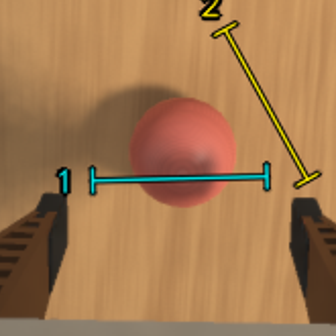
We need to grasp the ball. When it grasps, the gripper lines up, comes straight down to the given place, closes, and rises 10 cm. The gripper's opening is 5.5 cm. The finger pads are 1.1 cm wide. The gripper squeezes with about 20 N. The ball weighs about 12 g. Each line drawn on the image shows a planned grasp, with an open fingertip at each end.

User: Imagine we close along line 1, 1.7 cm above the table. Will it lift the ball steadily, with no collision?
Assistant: Yes.
